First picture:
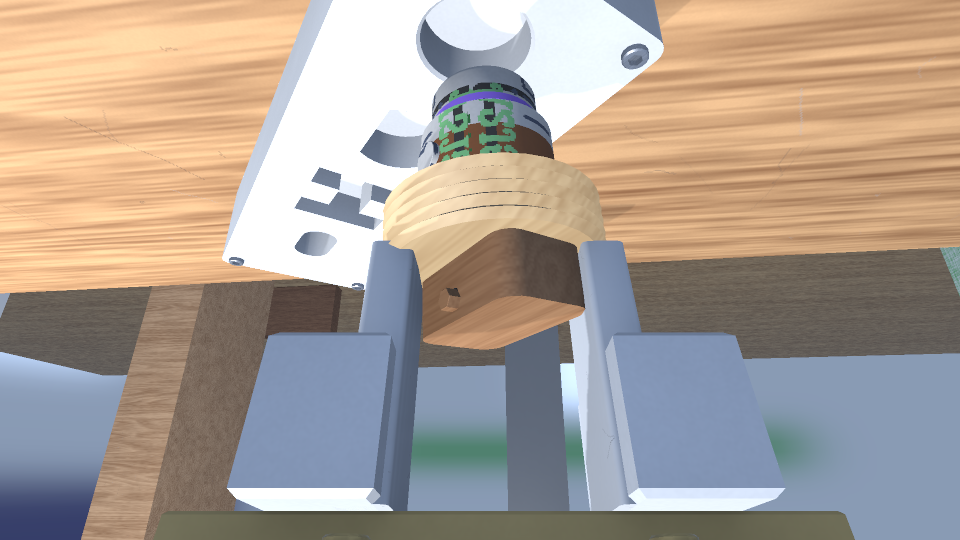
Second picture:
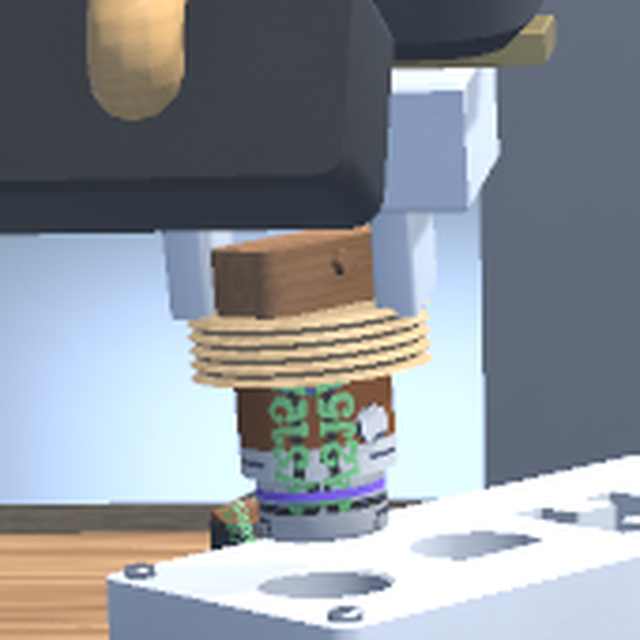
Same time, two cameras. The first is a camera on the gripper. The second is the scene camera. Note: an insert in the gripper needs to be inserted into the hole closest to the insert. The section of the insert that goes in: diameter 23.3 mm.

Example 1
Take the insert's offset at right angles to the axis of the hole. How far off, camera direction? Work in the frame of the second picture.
9 mm too far from the camera.
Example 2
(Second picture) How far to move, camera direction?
9 mm toward the camera.
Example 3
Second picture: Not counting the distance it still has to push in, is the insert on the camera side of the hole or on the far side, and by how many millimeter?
On the far side, 9 mm.
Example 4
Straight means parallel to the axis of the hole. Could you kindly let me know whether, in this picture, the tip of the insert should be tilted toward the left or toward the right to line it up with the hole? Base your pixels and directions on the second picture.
The tip should be tilted toward the left.
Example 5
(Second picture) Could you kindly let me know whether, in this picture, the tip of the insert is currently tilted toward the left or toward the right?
The tip is tilted toward the right.
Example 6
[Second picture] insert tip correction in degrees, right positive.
-3
